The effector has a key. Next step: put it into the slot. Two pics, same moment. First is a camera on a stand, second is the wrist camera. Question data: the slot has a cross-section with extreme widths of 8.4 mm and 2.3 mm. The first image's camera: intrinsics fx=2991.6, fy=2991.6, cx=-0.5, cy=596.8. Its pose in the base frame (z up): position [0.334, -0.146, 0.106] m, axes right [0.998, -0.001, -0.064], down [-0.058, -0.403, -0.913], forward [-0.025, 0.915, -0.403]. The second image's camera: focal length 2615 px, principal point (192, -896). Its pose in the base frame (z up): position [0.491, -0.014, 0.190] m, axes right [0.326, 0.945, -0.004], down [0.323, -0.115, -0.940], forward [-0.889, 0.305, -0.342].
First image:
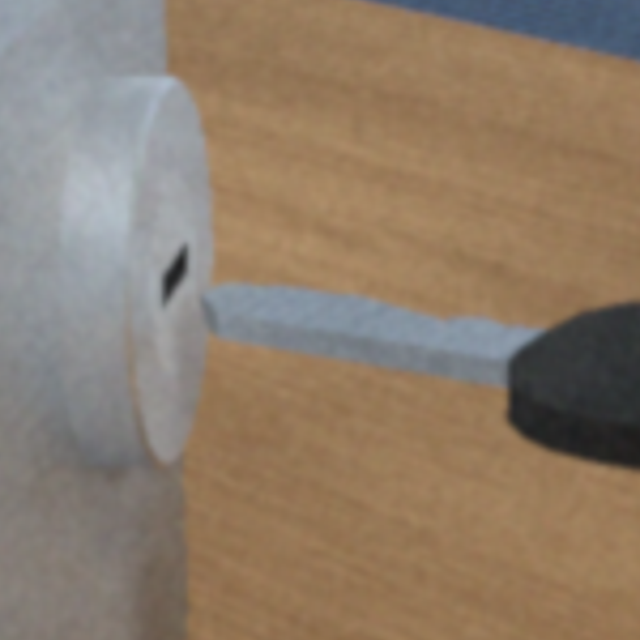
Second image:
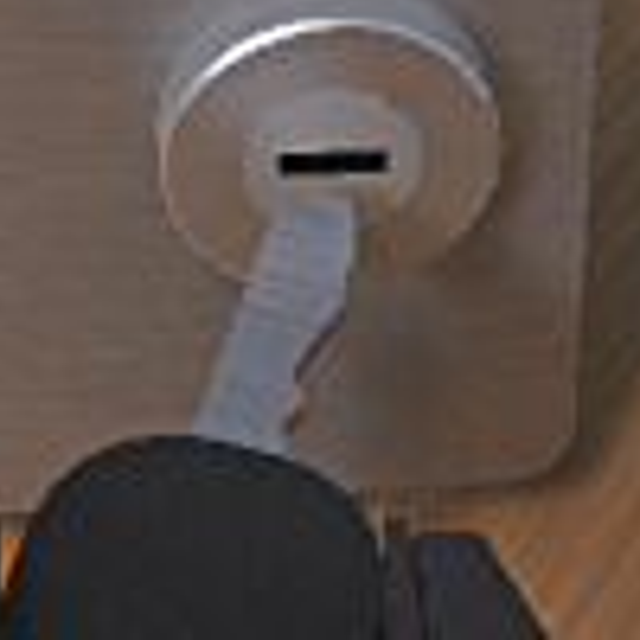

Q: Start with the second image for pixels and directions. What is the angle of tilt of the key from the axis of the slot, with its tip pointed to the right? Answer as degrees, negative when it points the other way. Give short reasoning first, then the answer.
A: Tip at (334, 206)
30 mm back along its center line: (222, 526)
If it were straight, that would be at (389, 542)
The difference has a component of 162.4 px to the left
At about 15.16 px/mm, that's 162.4 / 15.16 = 10.7 mm
Its rear end leans asin(10.7 / 30) = 21° that way, so its tip points to the right
Answer: +21
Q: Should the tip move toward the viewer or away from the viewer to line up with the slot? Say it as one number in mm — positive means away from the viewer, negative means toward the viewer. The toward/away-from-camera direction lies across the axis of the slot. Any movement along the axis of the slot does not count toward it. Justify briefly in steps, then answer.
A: The second image: tip at (334, 206), slot at (332, 162)
The first image: tip at (210, 302), slot at (174, 274)
Let g be the gap along the axis, d the offset away from the second image's camera, and s the offset to the right in the second image
s ≈ -0.3 mm
In the second image it looks 3.0 mm out along the axis: 0.68 g + 0.74 d = 3.0
In the first image it looks 2.5 mm out along the axis: 0.98 g + 0.09 d + 0.19 s = 2.5
Solving: g = 2.4 mm, d = 1.8 mm
Answer: -1.8
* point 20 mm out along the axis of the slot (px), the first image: (469, 280)
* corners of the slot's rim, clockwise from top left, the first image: (186, 239), (187, 271), (162, 310), (160, 277)
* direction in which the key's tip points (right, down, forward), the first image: [-0.80, -0.19, 0.56]
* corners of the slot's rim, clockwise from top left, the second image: (278, 153), (386, 148), (386, 172), (278, 177)
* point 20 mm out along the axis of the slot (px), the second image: (366, 369)
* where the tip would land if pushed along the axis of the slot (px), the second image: (331, 182)
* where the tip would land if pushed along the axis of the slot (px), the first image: (175, 301)
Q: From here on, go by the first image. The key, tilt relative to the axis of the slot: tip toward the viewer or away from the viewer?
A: away
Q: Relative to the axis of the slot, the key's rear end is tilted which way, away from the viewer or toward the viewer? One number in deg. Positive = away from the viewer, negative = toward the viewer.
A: -20
